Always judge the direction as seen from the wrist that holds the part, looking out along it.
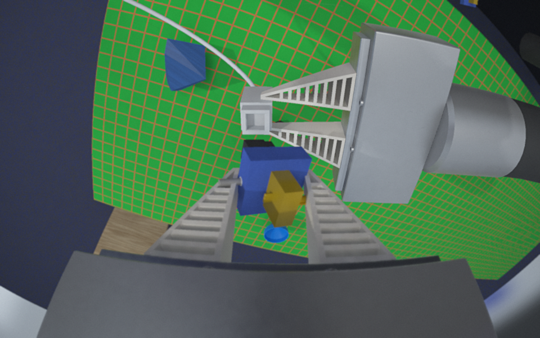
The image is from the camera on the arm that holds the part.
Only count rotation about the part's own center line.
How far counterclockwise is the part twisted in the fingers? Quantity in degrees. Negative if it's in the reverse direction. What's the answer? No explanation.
-12
